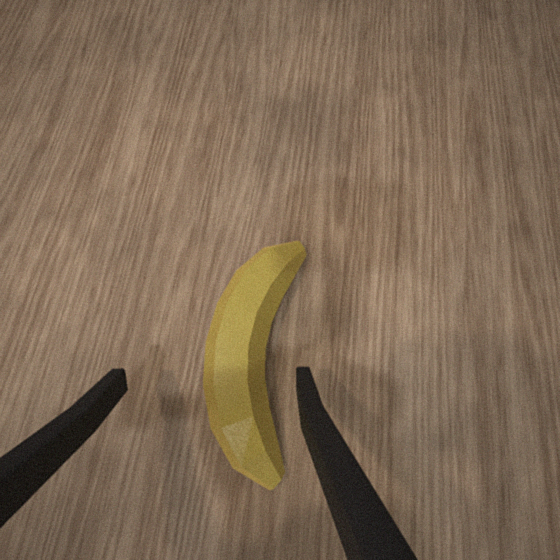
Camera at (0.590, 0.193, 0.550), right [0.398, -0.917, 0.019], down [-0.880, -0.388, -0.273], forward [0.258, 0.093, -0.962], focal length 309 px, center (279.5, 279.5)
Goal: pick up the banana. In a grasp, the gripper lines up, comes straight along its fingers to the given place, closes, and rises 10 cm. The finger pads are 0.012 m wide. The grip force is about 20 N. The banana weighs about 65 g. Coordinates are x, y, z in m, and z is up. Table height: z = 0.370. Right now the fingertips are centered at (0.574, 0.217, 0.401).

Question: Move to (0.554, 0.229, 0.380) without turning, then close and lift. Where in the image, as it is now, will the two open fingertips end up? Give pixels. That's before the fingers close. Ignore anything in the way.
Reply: (104, 406) and (256, 404)

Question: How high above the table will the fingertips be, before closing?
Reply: 0.010 m

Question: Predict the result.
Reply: A finger hits the banana on the way in.

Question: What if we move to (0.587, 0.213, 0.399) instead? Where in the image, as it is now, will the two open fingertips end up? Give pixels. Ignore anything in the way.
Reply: (150, 356) and (313, 354)

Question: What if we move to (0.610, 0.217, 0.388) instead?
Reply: (174, 311) and (320, 310)

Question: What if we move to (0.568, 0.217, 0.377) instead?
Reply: (142, 388) and (288, 386)
